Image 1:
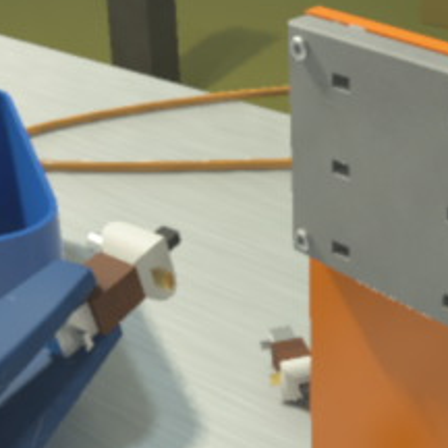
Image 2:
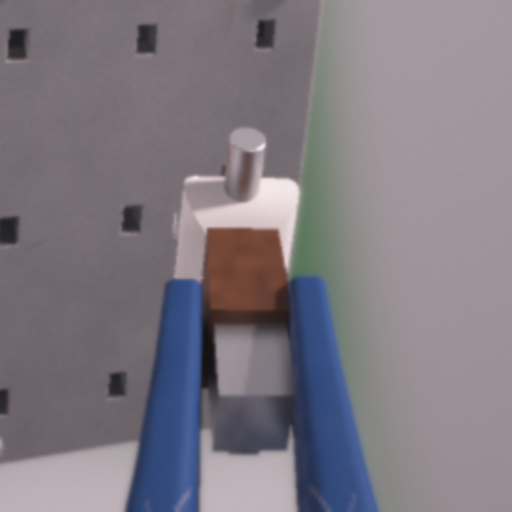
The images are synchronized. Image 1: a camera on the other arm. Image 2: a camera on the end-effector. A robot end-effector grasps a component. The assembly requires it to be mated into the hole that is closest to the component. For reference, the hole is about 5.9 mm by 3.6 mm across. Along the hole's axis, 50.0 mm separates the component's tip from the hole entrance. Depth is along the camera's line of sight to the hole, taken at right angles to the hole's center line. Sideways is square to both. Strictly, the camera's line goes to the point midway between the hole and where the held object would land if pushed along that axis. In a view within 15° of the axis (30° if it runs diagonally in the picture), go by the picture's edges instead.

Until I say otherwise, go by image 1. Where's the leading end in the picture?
(172, 232)

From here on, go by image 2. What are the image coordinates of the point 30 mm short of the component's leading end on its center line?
(247, 357)

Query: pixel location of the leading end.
(230, 177)

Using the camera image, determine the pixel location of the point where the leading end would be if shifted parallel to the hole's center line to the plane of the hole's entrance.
(152, 27)

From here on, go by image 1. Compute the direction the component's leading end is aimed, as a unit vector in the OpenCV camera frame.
[0.62, -0.49, 0.61]

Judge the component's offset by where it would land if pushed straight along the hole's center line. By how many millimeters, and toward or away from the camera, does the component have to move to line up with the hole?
1.5 mm toward the camera.

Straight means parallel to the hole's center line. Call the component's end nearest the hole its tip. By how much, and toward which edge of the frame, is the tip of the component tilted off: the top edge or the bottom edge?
15° toward the top edge

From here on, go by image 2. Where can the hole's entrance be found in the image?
(146, 39)

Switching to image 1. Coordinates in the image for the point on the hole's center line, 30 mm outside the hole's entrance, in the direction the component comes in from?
(248, 209)

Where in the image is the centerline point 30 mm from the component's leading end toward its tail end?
(76, 313)

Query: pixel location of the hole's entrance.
(340, 169)

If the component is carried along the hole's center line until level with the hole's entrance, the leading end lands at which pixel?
(333, 163)

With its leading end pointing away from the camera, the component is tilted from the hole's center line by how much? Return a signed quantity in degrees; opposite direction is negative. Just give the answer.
0

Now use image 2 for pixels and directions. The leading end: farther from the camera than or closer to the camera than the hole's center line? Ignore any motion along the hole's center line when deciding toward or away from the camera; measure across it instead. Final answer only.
closer

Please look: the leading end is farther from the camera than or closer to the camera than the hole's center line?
closer

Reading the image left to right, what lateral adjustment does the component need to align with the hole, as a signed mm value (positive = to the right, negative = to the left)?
-1.8 mm

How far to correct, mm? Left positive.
1.8 mm
